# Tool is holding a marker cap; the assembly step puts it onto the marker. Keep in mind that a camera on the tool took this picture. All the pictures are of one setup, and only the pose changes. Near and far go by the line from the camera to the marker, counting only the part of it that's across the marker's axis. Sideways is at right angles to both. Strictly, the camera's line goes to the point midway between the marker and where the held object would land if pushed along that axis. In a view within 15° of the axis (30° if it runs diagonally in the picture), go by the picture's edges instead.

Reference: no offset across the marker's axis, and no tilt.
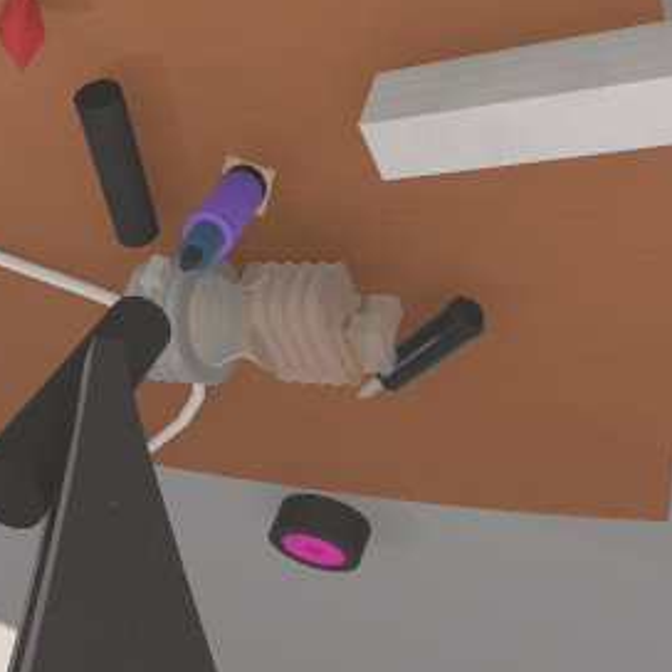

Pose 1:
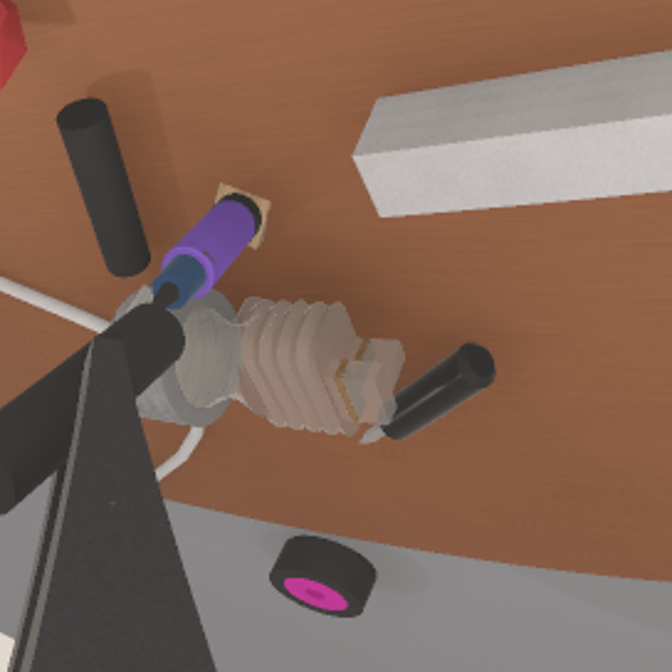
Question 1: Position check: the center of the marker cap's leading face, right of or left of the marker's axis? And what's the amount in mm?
3 mm right

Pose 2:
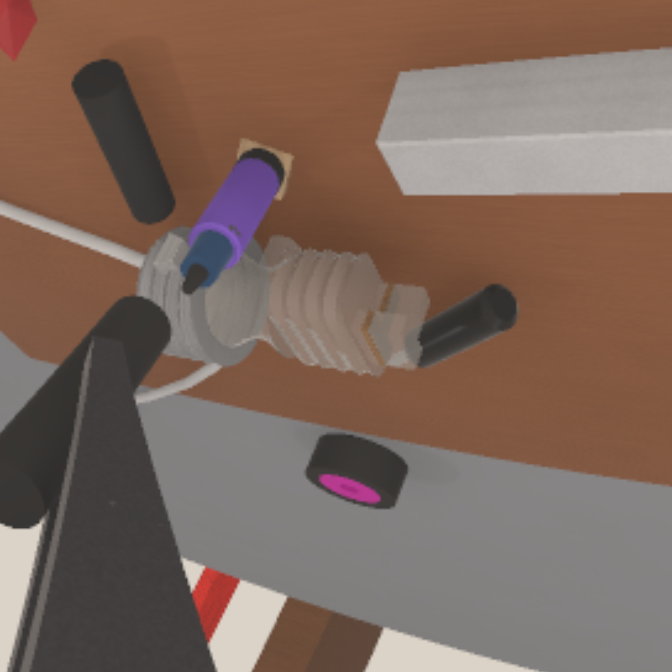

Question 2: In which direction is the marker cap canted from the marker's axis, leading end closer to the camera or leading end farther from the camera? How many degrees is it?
10.4° farther

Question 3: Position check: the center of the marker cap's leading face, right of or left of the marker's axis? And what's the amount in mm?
4 mm left

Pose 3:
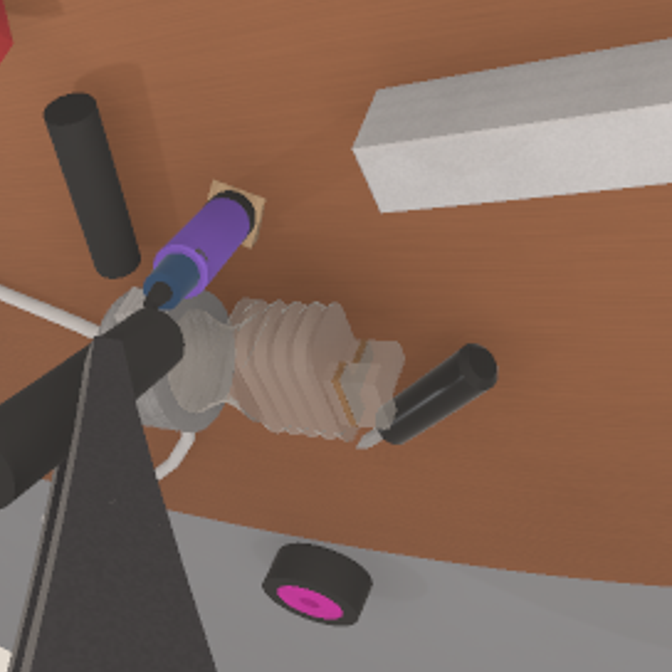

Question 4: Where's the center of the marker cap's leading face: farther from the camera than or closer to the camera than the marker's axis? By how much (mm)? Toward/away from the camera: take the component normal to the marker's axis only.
4 mm farther

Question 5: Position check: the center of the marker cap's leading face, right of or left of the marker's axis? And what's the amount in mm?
5 mm right
